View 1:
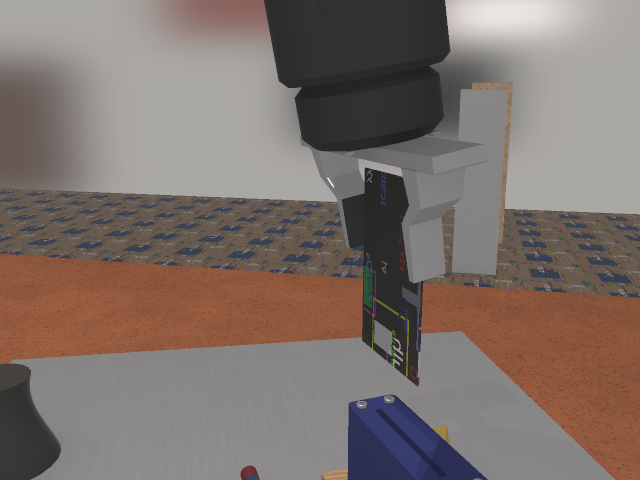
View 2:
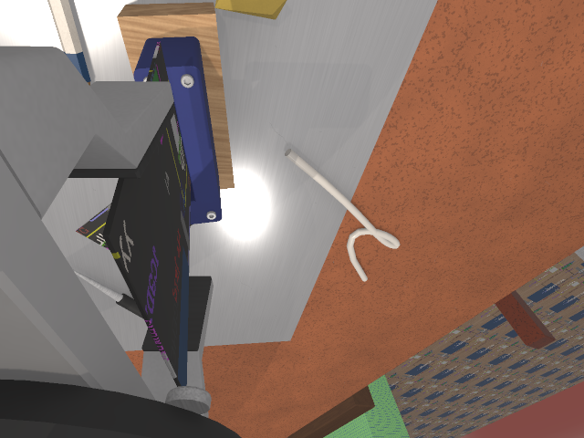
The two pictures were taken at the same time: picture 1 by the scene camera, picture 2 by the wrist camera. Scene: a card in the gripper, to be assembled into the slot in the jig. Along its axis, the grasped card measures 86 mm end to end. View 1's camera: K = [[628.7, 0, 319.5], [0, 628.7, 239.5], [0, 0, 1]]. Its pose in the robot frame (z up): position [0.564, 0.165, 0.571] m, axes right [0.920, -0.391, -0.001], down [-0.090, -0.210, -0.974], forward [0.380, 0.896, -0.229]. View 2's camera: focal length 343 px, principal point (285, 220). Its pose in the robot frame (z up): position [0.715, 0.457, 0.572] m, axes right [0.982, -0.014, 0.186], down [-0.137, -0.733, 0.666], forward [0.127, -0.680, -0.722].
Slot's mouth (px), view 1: (407, 438)
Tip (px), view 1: (388, 361)
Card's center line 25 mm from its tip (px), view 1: (389, 310)
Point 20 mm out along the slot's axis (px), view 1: (409, 395)
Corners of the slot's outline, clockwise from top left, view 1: (374, 409), (381, 408), (447, 474), (440, 476)
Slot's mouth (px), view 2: (181, 154)
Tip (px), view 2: (176, 122)
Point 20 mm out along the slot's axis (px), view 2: (180, 179)
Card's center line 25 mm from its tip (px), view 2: (173, 159)
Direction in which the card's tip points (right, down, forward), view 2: [-0.19, -0.67, 0.72]
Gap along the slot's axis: 23 mm
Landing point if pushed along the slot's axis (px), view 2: (179, 96)
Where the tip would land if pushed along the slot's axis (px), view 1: (386, 408)
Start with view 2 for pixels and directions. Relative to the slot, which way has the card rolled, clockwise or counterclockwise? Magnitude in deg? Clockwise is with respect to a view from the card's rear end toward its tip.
0°
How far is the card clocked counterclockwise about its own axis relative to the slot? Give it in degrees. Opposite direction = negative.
0
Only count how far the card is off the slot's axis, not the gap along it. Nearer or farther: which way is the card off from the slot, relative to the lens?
Nearer
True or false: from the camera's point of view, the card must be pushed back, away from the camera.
True
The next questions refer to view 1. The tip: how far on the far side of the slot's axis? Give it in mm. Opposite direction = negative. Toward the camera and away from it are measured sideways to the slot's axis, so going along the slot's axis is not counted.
25
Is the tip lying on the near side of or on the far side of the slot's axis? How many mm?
25 mm to the far side
